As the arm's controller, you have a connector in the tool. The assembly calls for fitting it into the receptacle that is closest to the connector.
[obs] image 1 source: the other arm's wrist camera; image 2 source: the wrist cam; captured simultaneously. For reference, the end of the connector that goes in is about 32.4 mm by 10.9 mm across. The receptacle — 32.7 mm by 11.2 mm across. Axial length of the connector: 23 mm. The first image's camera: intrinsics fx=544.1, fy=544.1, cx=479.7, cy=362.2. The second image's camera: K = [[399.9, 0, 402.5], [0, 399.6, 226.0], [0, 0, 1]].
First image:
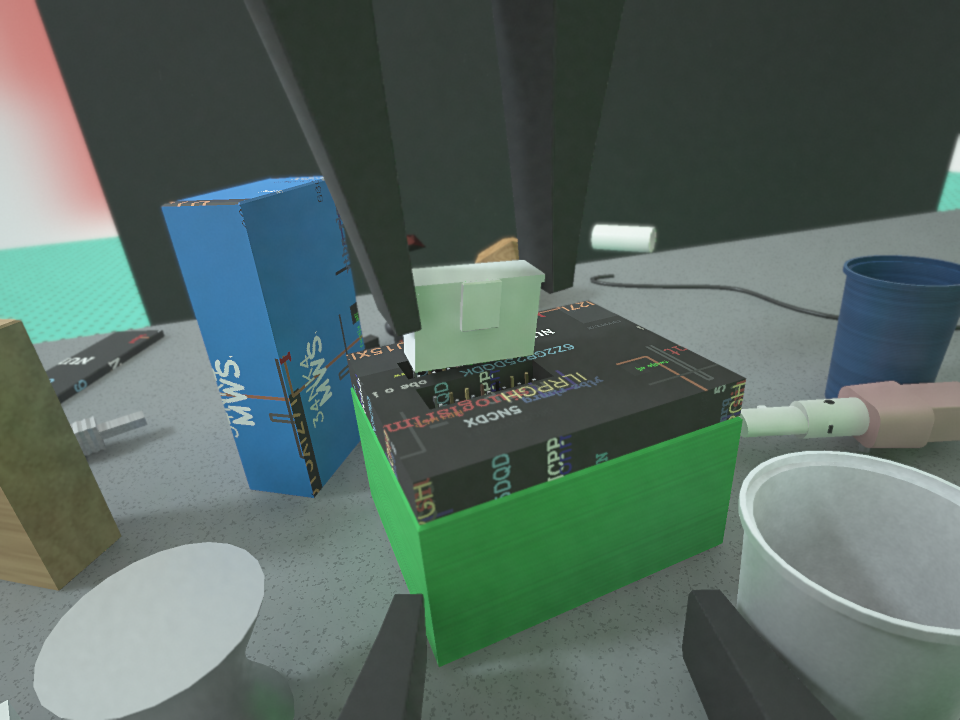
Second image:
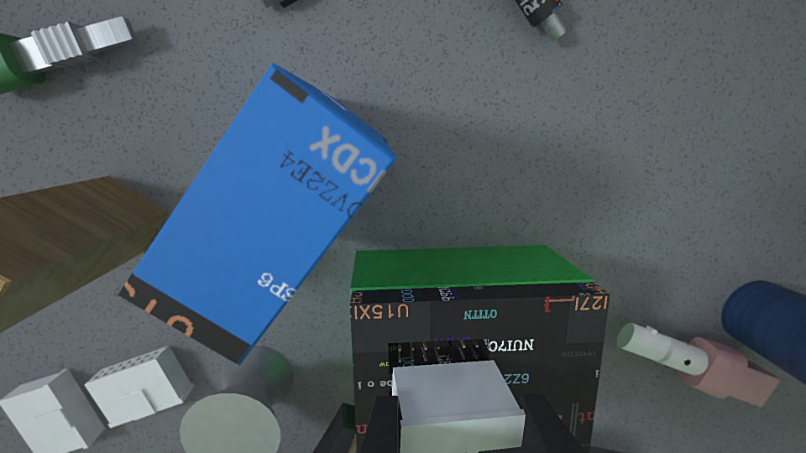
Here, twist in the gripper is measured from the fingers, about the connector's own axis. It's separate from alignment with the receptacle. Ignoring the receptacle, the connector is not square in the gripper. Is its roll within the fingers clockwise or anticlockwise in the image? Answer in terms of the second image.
Clockwise

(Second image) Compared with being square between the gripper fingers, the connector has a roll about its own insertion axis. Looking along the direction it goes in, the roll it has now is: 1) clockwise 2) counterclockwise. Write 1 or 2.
1

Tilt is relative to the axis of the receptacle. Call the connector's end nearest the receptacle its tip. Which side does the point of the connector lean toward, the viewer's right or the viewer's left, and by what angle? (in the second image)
The viewer's left, 3°

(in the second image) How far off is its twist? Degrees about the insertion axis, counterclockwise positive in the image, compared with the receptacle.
-2

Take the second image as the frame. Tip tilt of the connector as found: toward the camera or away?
As found, the tip is tilted 7° toward the camera.

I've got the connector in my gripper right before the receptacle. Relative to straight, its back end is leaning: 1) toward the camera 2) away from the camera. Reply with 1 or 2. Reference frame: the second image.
2

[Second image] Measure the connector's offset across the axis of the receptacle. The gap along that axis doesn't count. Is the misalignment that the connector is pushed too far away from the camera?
Yes

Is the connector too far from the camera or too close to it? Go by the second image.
Too far from the camera, by 6 mm.

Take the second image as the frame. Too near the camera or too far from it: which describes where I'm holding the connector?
Too far from it.
